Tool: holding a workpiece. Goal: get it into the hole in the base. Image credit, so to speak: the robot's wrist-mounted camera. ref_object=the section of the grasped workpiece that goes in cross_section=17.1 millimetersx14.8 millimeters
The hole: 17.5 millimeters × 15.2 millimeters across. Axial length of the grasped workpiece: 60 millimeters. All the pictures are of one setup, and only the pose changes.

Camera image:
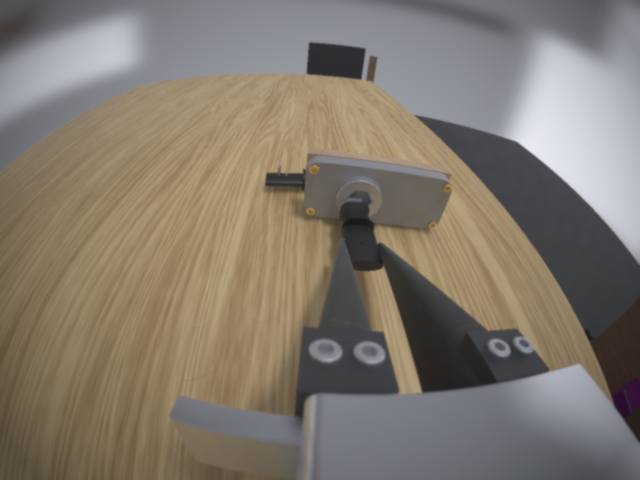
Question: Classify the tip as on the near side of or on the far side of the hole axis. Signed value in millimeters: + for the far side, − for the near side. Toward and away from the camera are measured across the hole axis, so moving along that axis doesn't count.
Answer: 4

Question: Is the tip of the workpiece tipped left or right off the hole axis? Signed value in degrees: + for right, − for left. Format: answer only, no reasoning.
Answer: -4

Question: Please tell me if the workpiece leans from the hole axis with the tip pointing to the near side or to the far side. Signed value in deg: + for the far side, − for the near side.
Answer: 4

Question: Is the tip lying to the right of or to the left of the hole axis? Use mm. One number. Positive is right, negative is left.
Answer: -5

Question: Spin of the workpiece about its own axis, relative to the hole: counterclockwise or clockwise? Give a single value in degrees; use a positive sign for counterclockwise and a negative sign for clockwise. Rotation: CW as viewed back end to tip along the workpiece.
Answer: 0

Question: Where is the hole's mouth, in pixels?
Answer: x=359, y=201

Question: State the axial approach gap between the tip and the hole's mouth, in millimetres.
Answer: 1

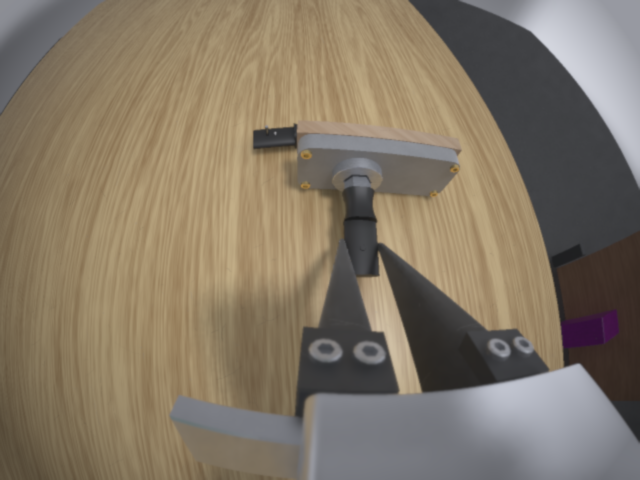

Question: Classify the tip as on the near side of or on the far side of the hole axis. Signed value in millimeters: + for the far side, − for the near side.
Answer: 0

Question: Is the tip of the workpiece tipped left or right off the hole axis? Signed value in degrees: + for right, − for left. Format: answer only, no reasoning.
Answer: 0

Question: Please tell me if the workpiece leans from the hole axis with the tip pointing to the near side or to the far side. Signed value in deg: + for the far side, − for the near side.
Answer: 0

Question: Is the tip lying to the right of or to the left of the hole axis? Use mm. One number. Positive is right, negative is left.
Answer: 0

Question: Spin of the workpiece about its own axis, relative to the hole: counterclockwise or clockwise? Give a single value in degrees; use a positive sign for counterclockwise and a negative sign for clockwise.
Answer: 0

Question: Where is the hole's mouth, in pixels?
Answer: x=357, y=181

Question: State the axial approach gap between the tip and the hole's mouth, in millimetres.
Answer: 1

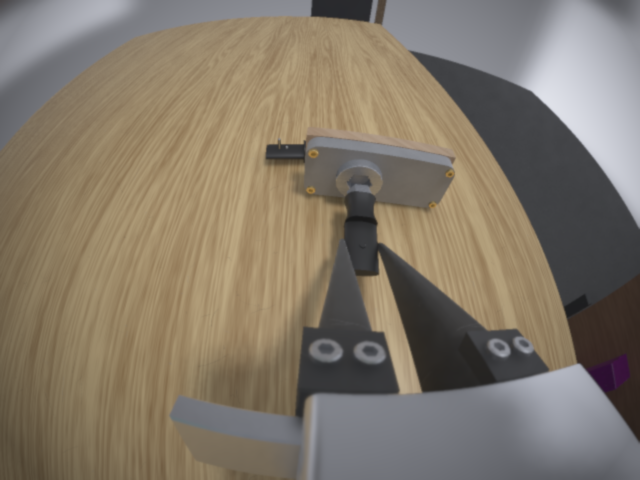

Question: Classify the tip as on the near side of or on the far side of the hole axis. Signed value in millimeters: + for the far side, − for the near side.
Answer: 0

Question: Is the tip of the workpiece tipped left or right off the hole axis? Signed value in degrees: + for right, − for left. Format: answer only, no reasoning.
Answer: 0

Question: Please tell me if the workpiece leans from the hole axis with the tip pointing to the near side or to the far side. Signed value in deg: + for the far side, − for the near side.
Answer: 0

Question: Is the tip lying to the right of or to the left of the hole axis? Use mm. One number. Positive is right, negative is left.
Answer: 0

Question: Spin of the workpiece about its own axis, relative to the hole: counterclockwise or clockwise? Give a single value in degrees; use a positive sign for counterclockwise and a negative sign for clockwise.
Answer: 0

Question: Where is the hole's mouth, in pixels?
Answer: x=359, y=183

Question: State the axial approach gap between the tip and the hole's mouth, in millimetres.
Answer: 8

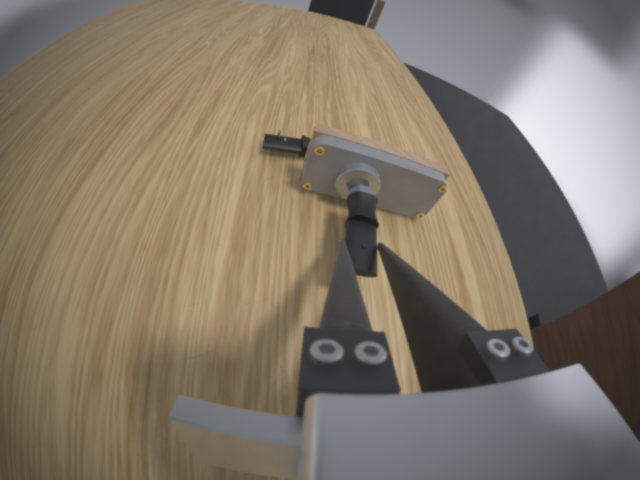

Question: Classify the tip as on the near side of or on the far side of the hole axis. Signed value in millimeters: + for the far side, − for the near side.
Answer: -4

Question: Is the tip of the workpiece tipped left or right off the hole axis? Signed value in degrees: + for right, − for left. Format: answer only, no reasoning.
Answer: 2

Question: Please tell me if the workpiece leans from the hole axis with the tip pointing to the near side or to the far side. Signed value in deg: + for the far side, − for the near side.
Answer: 1

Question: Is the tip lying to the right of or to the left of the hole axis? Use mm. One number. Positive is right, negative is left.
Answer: 3

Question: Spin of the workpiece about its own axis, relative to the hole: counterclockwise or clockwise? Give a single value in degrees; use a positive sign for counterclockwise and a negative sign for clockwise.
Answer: 0

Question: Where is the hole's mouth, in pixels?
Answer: x=357, y=186

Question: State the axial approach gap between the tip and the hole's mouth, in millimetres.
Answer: 10

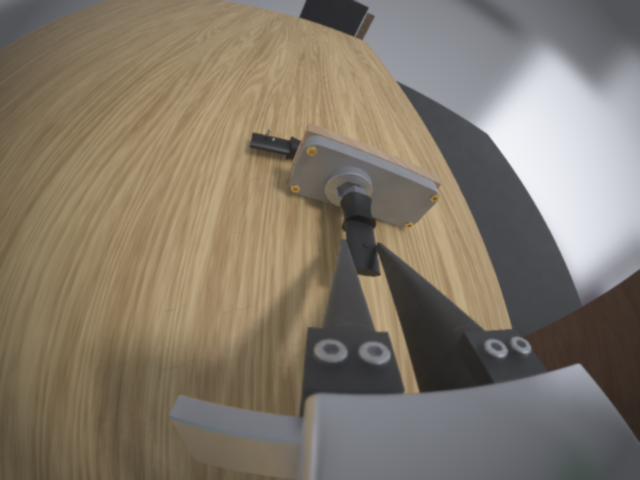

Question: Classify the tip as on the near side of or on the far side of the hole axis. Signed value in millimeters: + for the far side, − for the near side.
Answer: 1

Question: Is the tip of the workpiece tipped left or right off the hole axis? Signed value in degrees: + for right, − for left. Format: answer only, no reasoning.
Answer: -3

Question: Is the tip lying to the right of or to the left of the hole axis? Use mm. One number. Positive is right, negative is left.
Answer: 4

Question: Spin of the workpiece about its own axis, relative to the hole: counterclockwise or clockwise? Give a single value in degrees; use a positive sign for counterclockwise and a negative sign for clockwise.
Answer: -2

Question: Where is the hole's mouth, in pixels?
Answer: x=348, y=191

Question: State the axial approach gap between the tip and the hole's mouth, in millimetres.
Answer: 2

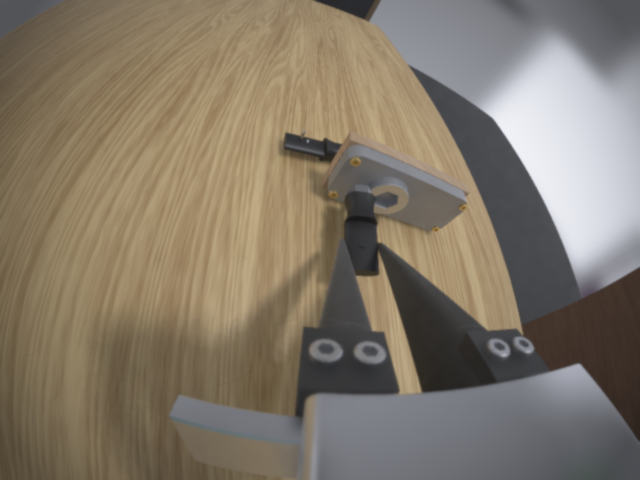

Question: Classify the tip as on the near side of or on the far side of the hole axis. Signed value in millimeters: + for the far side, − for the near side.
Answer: -11

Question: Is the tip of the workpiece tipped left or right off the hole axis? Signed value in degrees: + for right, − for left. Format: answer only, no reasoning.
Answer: 0

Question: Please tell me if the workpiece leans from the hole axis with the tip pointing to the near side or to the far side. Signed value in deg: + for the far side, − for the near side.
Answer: 2

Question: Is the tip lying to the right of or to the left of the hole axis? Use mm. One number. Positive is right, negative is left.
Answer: -18

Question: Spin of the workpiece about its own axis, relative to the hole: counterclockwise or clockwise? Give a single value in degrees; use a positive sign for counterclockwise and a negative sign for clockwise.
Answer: 17

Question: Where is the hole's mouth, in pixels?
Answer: x=386, y=200

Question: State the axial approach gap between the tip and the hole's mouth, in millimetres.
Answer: 0

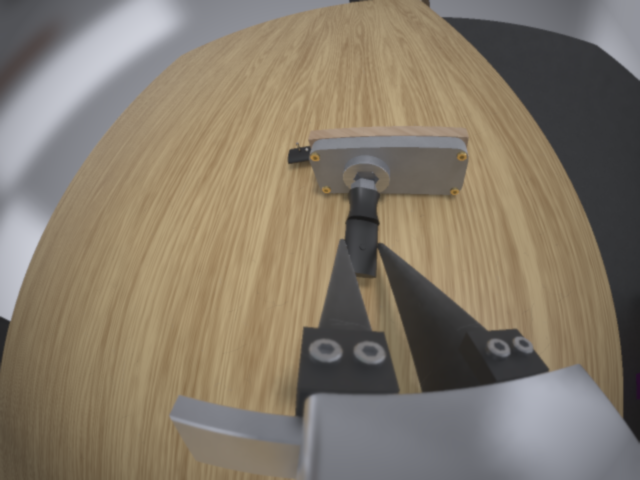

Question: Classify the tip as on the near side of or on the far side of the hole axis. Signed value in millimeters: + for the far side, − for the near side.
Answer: -4

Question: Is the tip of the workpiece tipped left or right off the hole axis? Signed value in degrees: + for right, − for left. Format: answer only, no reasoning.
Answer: -3

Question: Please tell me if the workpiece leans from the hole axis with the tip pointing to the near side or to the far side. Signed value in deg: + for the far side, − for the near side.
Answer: -4

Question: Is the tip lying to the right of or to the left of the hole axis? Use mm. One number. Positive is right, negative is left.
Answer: -1

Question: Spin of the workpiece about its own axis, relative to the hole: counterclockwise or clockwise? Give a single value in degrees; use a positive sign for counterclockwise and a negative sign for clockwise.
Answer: -22

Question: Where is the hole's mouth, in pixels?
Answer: x=366, y=179

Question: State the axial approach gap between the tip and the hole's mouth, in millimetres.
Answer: 9

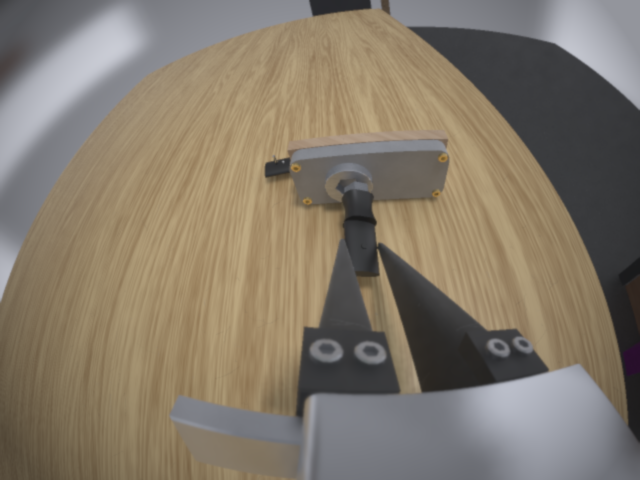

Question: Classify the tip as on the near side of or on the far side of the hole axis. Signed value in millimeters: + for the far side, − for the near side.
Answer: -2

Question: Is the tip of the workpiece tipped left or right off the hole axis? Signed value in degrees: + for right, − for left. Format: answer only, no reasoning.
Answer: -2

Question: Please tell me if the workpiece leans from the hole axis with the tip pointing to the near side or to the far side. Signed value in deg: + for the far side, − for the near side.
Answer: -2

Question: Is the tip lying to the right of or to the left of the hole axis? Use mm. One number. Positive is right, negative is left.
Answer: 5

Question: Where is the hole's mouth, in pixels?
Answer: x=348, y=187

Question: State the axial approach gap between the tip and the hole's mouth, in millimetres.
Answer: 3
